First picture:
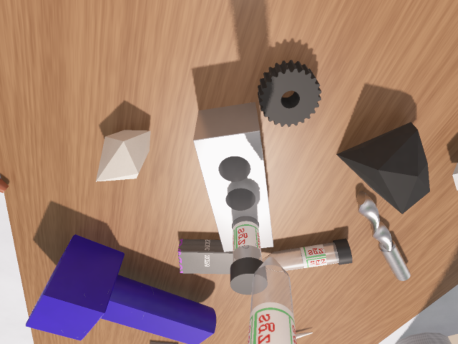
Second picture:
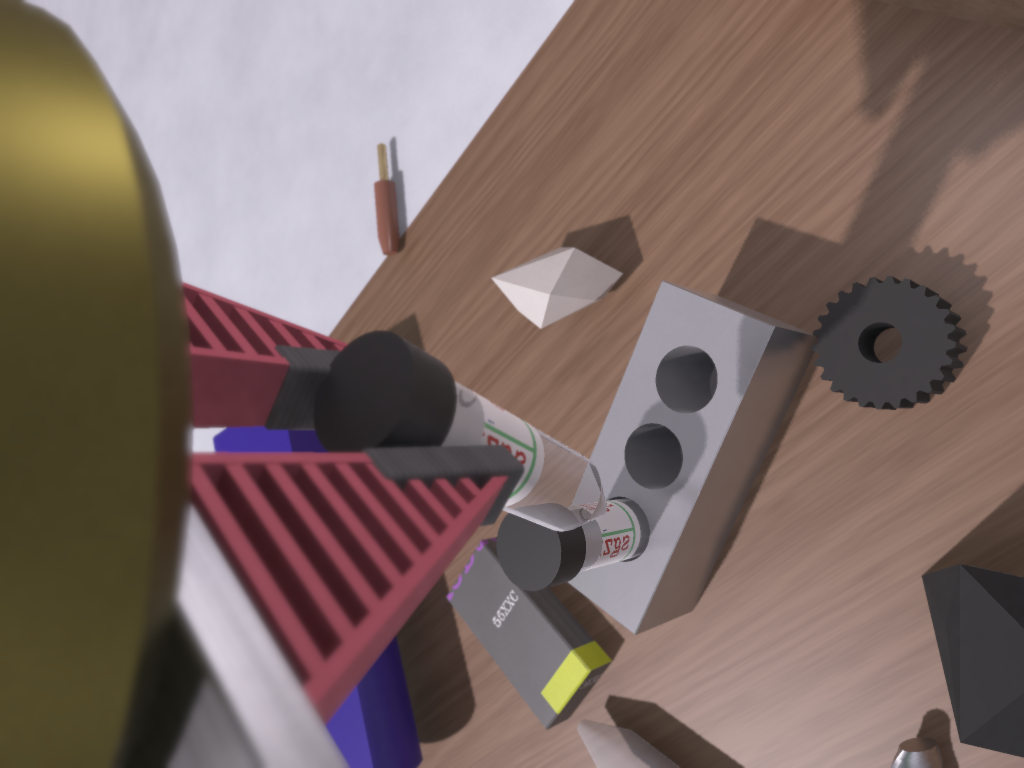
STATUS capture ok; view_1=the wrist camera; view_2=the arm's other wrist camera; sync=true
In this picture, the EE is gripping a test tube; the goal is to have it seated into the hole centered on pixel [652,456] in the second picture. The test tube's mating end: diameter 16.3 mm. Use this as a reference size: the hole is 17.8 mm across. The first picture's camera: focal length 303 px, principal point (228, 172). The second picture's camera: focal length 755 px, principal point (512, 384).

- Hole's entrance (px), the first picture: (240, 199)
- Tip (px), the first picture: (270, 260)
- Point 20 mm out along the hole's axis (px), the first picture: (241, 225)
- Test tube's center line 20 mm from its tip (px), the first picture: (271, 289)
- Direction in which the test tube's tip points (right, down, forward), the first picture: [0.12, -0.34, 0.93]
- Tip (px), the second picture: (598, 507)
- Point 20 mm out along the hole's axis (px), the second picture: (612, 459)
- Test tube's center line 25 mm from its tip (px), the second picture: (538, 478)
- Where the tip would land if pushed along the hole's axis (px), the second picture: (687, 493)
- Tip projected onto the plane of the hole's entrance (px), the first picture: (263, 202)
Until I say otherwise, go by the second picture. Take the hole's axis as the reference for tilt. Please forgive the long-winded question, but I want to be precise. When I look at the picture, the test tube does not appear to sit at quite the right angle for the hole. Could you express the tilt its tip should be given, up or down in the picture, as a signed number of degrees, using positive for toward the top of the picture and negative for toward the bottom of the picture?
+17.5°
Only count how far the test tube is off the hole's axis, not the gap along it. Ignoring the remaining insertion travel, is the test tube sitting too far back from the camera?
No.
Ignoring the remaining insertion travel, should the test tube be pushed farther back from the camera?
Yes.
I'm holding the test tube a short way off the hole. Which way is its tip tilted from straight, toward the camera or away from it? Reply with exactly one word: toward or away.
away
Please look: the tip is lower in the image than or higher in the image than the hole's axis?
Lower
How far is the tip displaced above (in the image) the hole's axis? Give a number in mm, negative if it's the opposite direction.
-10.7
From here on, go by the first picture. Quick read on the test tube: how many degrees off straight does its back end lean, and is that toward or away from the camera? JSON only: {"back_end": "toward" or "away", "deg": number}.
{"back_end": "toward", "deg": 18.3}
